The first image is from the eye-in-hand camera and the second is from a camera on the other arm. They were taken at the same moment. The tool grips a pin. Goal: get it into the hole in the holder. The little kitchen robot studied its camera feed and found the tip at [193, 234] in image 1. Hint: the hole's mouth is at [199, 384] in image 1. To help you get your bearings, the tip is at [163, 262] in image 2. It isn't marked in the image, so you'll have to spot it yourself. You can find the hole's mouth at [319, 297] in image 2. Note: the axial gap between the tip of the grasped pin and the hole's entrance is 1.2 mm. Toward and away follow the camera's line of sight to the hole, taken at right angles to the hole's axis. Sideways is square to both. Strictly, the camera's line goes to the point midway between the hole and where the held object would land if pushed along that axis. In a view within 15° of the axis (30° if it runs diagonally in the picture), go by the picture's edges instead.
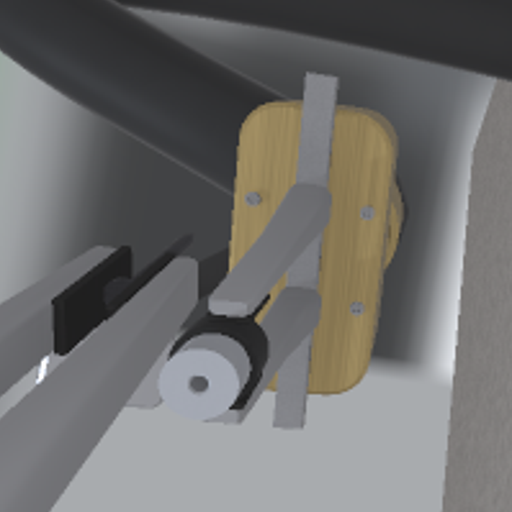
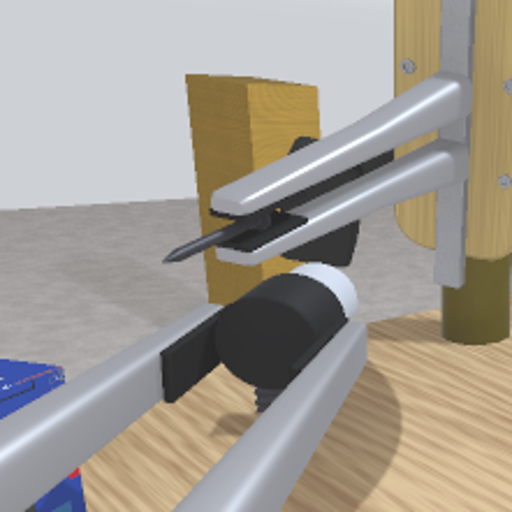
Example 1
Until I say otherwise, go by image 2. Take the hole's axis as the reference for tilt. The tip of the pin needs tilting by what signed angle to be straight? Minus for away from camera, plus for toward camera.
+11°

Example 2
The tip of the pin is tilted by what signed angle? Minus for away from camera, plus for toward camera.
-11°

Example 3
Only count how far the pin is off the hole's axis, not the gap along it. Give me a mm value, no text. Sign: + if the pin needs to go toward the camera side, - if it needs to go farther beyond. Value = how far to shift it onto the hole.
20.1

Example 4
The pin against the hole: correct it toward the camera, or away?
toward the camera

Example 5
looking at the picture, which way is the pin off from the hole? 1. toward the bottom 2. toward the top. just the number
2
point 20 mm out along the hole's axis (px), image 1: [168, 423]
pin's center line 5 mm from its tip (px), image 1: [182, 243]
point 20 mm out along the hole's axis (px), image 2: [353, 267]
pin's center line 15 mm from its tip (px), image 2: [216, 237]
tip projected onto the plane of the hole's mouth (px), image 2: [159, 264]
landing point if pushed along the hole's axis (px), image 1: [194, 233]

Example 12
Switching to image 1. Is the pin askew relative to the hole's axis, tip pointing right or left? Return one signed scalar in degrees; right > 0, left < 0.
7

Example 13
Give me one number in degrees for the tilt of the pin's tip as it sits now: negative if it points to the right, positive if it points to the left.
-7°
